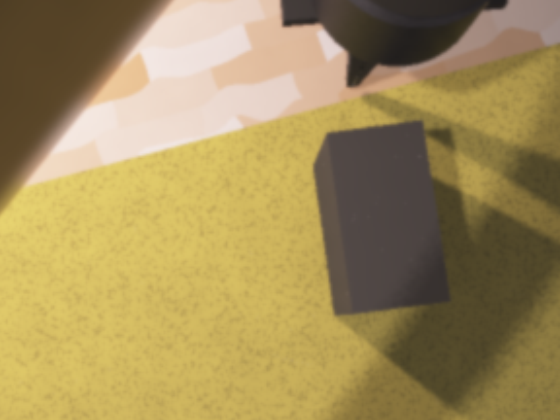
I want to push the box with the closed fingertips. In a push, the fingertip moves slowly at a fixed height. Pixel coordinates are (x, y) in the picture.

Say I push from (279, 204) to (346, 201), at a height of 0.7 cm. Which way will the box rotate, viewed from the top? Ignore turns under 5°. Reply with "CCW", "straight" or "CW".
CW
